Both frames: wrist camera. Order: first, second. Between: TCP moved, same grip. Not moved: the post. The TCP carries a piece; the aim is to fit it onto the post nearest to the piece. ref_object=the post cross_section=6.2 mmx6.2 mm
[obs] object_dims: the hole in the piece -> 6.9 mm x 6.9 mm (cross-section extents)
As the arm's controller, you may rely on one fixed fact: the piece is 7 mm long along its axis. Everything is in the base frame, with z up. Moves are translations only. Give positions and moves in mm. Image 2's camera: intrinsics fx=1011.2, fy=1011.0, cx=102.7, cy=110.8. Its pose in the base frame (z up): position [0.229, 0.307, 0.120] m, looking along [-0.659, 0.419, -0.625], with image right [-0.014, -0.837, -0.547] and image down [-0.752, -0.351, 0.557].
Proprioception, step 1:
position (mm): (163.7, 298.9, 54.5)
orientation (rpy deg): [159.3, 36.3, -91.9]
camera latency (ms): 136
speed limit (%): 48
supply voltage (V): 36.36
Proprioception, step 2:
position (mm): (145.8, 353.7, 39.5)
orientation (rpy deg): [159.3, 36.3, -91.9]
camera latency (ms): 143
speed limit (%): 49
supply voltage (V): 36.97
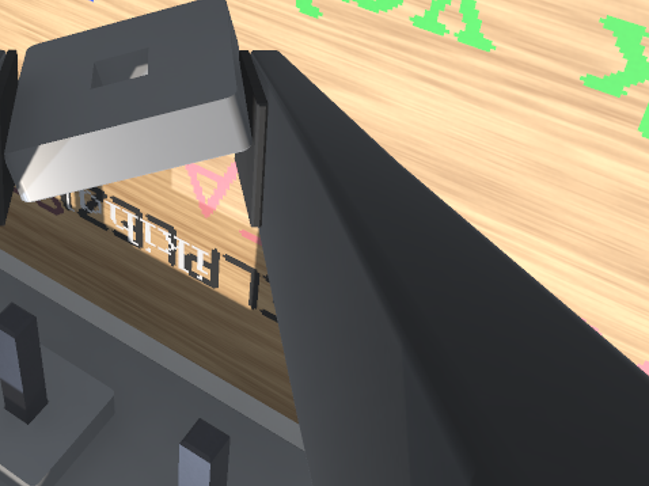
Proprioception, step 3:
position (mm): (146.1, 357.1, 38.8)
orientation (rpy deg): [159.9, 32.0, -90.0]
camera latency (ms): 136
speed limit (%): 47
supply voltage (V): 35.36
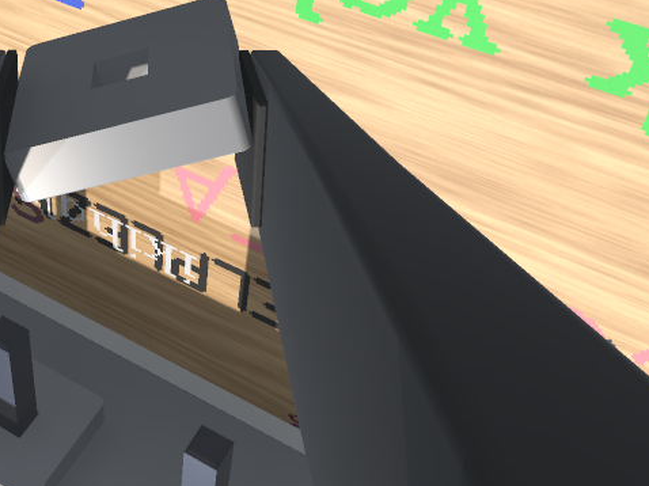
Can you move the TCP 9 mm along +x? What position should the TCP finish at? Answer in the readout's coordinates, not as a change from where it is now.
(155.1, 357.1, 38.8)

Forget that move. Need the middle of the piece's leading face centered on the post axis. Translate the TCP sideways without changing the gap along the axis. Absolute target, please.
(146.1, 346.0, 32.6)
